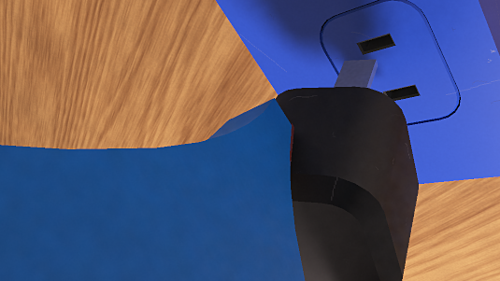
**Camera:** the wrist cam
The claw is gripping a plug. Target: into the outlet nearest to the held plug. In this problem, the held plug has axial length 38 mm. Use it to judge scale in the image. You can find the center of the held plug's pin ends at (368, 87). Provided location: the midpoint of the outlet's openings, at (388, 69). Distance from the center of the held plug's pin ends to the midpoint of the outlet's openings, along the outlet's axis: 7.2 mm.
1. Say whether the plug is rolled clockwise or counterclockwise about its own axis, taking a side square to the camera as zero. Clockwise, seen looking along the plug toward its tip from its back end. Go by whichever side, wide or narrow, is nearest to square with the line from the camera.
counterclockwise
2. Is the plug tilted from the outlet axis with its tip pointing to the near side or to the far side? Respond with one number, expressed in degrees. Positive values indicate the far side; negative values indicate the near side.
-1
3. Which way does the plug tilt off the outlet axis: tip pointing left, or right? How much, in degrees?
left, 6°
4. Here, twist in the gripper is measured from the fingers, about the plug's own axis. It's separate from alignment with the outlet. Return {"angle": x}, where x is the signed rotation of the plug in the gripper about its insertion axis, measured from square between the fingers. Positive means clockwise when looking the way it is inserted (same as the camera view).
{"angle": 16}
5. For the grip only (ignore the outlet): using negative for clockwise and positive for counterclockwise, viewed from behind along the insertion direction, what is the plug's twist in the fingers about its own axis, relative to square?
-16°
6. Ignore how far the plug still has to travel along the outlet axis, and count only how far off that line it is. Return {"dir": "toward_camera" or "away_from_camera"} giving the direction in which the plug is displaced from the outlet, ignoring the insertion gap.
{"dir": "away_from_camera"}
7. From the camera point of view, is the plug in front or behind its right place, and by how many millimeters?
Behind, 0.8 mm
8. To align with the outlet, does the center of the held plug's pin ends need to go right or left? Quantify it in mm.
right, 2.1 mm
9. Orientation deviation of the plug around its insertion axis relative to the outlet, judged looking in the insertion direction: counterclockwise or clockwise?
clockwise
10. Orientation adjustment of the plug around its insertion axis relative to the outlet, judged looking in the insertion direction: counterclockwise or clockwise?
counterclockwise
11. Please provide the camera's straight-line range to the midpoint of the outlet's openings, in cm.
10.2 cm
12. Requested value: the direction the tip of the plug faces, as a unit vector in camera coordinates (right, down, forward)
[0.28, -0.67, 0.68]
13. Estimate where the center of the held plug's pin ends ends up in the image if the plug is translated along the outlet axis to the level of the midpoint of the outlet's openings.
(378, 67)
